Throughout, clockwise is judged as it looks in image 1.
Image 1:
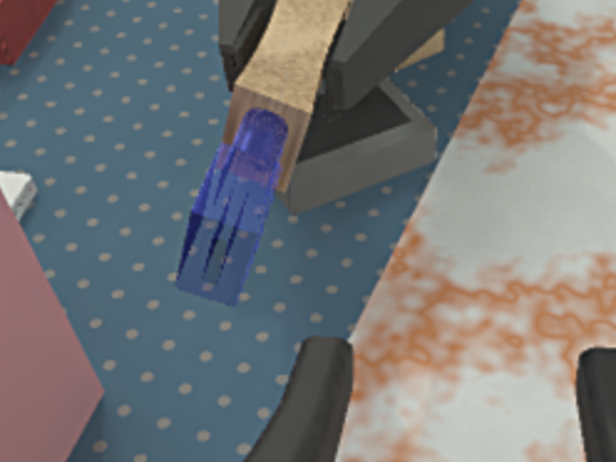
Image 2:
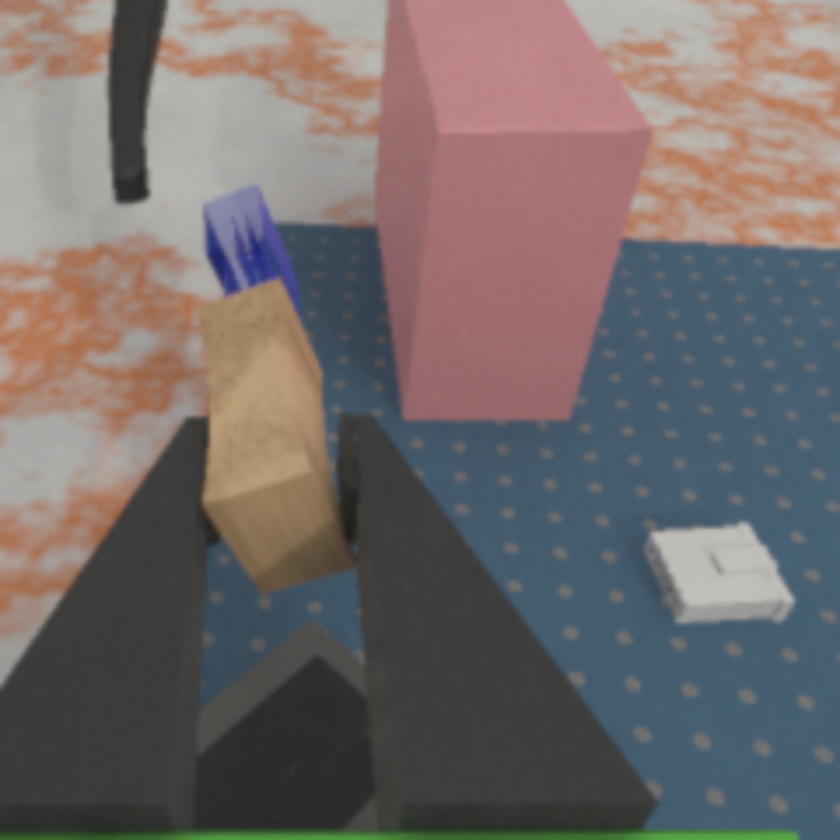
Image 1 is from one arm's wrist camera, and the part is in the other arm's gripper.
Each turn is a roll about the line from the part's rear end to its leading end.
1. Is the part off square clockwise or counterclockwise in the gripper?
clockwise
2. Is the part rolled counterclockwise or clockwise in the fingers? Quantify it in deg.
clockwise, 19°
